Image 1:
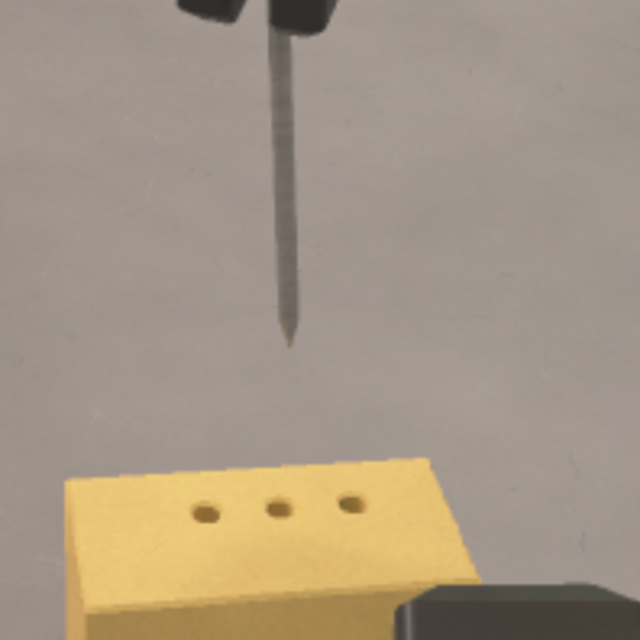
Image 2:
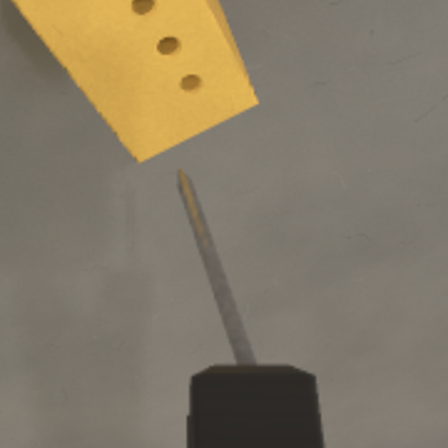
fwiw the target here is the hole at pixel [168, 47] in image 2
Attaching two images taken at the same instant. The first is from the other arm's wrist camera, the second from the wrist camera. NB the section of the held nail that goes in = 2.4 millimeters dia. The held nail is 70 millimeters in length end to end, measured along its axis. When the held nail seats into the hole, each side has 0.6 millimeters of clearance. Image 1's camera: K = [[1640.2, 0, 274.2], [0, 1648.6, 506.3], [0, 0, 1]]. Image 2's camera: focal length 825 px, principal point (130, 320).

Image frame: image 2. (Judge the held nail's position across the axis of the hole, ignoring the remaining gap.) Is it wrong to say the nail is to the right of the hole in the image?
Yes
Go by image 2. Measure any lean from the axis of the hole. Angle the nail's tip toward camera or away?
toward
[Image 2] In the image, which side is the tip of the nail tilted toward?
Left
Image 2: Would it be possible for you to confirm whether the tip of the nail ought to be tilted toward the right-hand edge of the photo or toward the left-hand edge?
It ought to be tilted toward the right-hand edge.
